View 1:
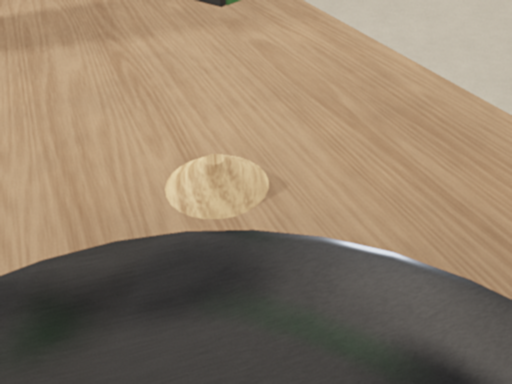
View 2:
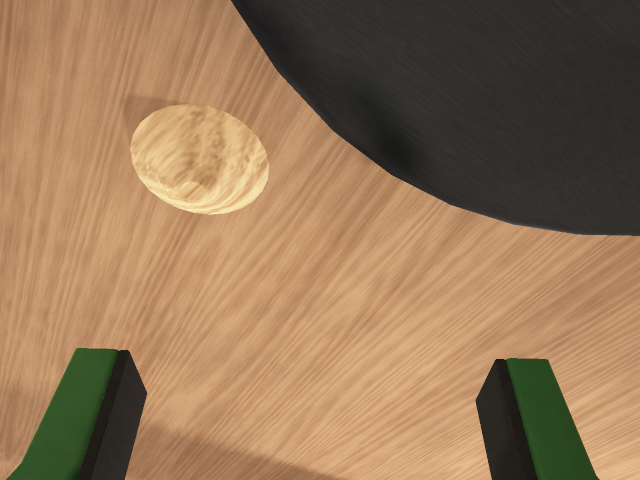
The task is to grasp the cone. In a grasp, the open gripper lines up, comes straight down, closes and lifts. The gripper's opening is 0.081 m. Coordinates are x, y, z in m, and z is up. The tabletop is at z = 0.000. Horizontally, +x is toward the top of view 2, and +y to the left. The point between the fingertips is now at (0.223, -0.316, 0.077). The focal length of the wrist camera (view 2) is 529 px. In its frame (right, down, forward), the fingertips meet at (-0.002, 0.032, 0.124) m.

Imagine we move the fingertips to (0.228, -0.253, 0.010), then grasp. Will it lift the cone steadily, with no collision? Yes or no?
No
